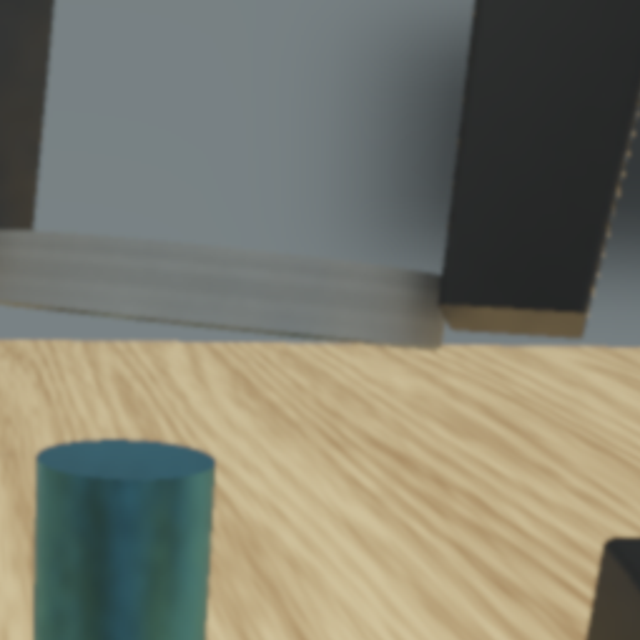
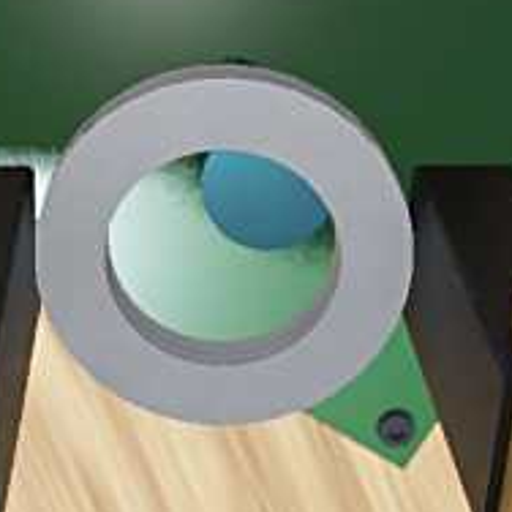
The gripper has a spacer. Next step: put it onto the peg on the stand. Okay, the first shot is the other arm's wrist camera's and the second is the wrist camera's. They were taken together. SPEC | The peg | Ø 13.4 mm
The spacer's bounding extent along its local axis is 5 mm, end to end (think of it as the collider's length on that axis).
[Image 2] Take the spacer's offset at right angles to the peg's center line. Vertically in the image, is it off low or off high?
Low

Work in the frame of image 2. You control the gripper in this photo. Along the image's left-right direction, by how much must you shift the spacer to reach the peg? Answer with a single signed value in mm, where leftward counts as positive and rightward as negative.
-5.1 mm

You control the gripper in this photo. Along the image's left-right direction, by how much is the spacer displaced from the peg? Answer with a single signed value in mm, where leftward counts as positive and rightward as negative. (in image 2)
+5.1 mm

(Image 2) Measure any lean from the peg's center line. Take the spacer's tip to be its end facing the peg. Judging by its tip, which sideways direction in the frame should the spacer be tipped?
Left

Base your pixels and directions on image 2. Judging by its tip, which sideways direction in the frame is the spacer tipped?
Right

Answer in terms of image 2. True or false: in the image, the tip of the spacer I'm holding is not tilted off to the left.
True

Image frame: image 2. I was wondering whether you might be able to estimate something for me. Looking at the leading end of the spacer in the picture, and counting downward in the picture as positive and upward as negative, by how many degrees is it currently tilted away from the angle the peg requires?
-8°

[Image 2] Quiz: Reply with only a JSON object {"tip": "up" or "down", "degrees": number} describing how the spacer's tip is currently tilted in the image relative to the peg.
{"tip": "up", "degrees": 8}
